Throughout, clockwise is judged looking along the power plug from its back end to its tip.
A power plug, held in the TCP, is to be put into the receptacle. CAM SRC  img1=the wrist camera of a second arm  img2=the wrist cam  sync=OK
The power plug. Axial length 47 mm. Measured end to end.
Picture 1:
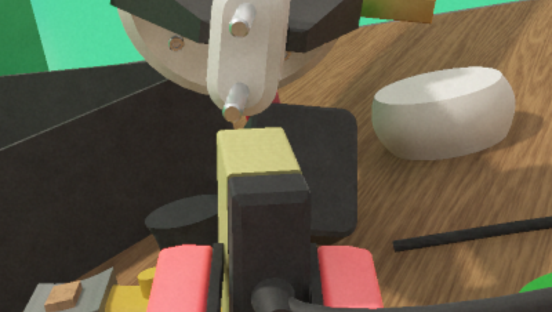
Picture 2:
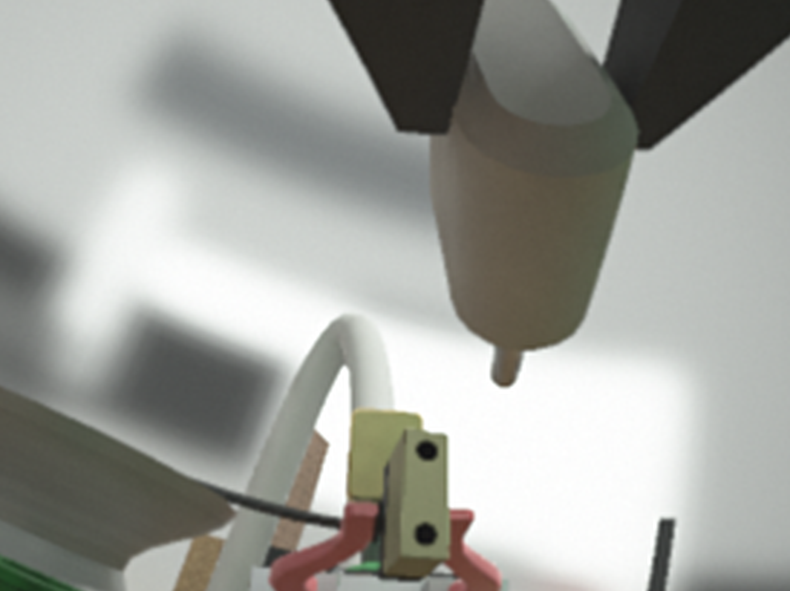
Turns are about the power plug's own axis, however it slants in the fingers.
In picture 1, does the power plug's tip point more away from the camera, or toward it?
toward

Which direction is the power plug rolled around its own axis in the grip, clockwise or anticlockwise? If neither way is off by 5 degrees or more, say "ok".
ok

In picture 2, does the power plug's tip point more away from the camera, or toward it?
away
